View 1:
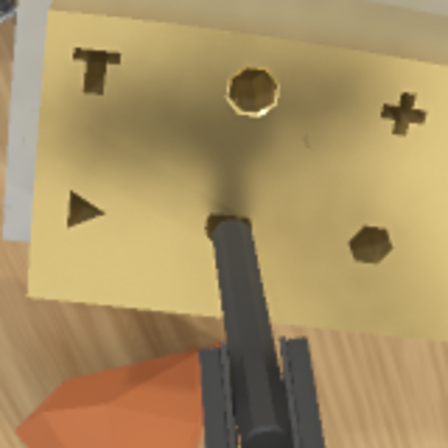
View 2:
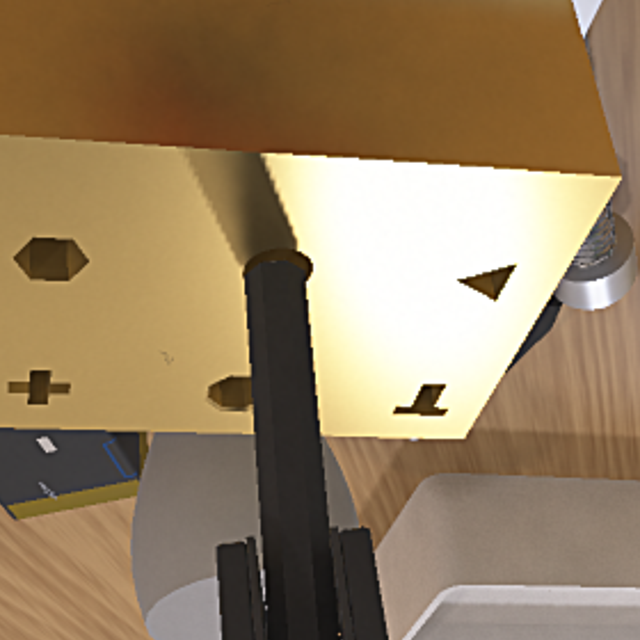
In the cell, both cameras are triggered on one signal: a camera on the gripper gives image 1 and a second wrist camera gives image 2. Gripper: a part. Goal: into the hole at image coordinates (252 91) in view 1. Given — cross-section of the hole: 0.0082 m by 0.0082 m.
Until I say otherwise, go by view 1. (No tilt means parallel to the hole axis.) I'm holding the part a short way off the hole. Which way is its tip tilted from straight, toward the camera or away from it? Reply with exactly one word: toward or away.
toward

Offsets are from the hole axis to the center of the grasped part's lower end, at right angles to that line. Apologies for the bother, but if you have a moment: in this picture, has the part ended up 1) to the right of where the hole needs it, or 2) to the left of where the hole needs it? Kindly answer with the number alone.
2

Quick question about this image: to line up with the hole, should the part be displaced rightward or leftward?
It should be displaced rightward.

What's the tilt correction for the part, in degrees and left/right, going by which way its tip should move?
2° right

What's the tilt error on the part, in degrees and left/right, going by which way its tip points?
2° left

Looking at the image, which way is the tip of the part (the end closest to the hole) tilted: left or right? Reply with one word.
left

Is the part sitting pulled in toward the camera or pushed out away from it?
Pushed out away from the camera, 27 mm.

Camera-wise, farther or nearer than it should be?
Farther
